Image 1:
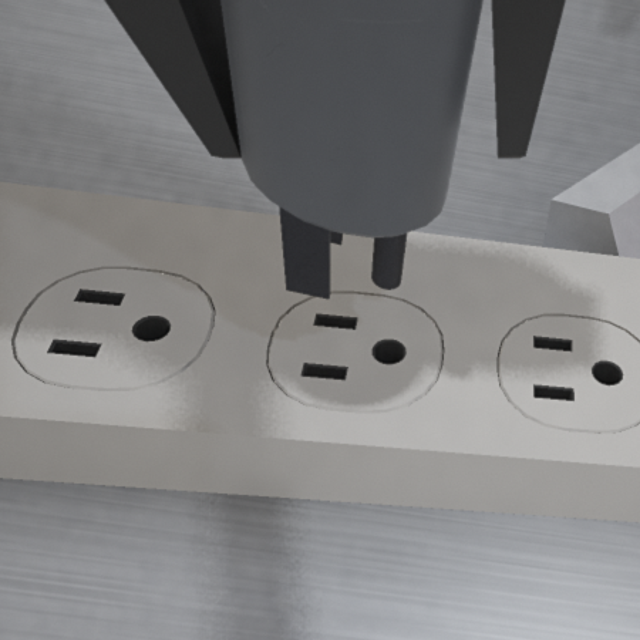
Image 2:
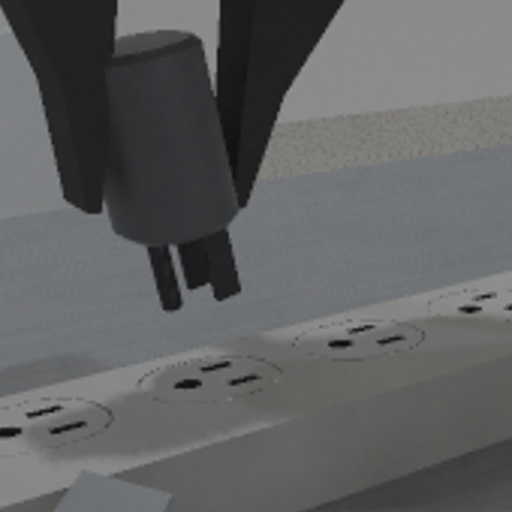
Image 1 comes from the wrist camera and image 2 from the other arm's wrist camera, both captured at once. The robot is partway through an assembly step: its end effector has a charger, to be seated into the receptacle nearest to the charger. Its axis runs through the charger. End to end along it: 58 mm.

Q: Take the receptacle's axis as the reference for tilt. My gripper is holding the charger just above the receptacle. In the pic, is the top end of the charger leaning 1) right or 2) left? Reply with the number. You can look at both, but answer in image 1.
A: 1
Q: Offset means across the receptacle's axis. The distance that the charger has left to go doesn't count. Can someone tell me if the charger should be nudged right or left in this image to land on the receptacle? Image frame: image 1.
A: It should be nudged left.
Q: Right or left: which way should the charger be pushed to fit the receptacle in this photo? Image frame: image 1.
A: It should be pushed to the left.
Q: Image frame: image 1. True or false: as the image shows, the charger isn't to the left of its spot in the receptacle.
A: True
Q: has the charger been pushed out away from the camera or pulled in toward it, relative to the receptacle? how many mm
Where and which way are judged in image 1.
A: pulled in toward the camera, 1.8 mm
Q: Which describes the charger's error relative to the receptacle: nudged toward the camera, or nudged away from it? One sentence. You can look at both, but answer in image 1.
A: It's nudged toward the camera.
